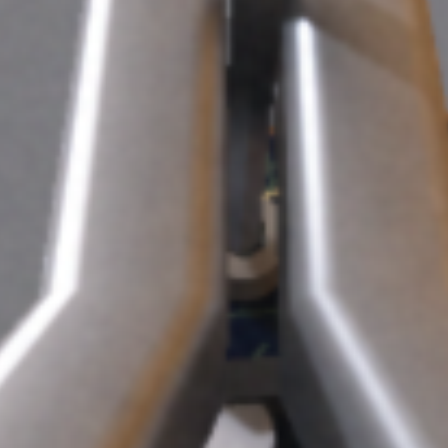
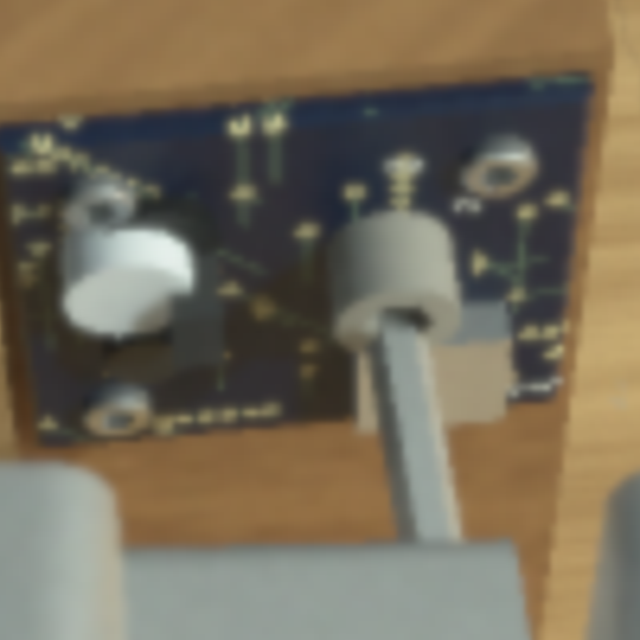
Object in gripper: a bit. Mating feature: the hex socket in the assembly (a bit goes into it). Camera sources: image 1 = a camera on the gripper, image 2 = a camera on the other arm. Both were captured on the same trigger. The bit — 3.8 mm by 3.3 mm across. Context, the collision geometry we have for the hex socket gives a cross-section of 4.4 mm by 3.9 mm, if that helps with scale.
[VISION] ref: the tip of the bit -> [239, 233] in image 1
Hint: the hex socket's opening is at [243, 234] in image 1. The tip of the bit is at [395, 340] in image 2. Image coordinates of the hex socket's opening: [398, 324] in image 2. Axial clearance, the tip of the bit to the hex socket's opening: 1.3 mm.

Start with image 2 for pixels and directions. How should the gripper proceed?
Twist the bit 5 degrees counterclockwise, as seen from its tail end. Then slide it straight in.
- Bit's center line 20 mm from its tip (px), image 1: [247, 124]
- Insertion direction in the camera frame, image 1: [0.00, 0.56, 0.83]
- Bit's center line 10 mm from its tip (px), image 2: [420, 487]
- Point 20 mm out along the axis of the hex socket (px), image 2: [441, 622]
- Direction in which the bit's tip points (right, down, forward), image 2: [-0.13, -0.85, 0.51]
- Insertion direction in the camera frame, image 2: [-0.10, -0.84, 0.53]
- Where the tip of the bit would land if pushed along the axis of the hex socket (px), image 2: [392, 321]
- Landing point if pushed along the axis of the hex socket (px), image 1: [239, 239]
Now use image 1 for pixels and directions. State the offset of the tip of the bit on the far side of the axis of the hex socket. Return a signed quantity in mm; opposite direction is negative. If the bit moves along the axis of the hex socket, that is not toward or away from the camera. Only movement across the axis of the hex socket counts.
-0.4
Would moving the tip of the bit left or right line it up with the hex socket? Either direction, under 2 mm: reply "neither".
neither
